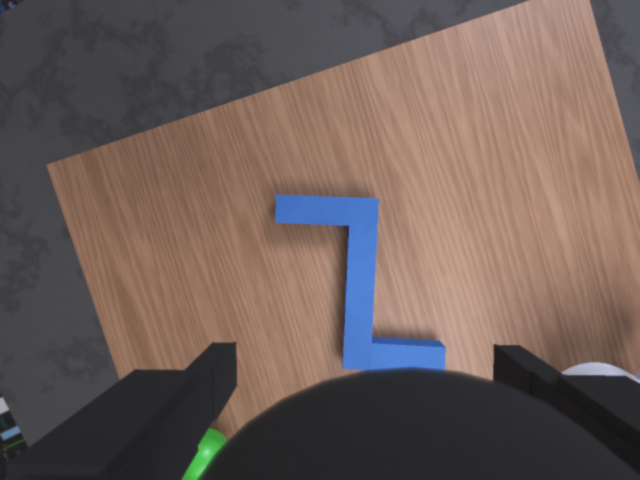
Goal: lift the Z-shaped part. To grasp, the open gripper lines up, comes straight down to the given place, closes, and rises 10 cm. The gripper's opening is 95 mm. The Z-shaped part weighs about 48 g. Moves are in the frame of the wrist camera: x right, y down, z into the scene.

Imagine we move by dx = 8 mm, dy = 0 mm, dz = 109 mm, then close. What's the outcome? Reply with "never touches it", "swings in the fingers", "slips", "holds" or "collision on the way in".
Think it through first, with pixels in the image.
Open fingertips: (286, 306) and (424, 307)
Their height above the table: 6 mm
Way in: clear.
The fingers overlap it by 7 mm from their tips.
Width at the pads: 19 mm
Once gripped, the pads press on it head-on.
Weight: about 48 g
Center of mass: (359, 283), 17 mm horizontally from the middle of where it's gripped
The pads can hold that.
Answer: holds

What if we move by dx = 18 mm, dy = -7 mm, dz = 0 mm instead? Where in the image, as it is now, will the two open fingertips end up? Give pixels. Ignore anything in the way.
(285, 345) and (542, 348)

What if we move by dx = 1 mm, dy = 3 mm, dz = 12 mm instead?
(246, 359) and (480, 362)
